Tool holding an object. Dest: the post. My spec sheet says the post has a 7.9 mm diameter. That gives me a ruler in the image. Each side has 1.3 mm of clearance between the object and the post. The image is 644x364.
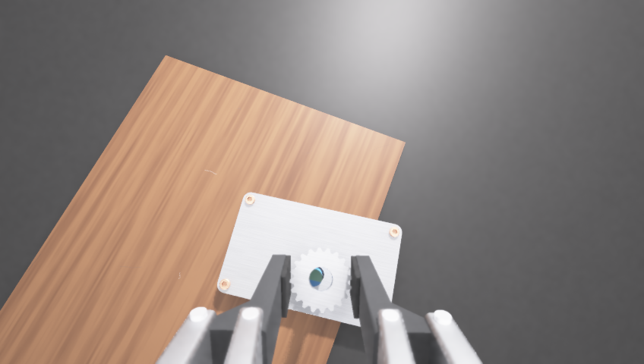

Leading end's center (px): (320, 278)
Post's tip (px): (313, 277)
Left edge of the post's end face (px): (305, 277)
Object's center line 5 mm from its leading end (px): (320, 279)
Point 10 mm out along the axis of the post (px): (313, 278)
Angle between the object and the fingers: 28.3°
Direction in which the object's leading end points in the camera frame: [0.01, 0.27, 0.96]
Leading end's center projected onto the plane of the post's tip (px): (320, 278)

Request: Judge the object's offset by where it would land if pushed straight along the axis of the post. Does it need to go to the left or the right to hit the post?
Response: left

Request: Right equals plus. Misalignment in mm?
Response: 3.2 mm
